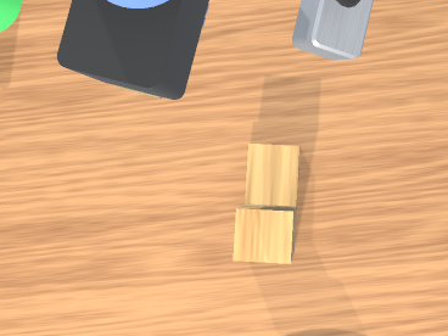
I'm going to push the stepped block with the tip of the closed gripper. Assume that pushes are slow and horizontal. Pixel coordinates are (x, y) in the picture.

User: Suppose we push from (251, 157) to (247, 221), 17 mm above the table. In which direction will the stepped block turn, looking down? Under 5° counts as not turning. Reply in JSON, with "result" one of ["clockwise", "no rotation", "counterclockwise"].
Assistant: {"result": "counterclockwise"}
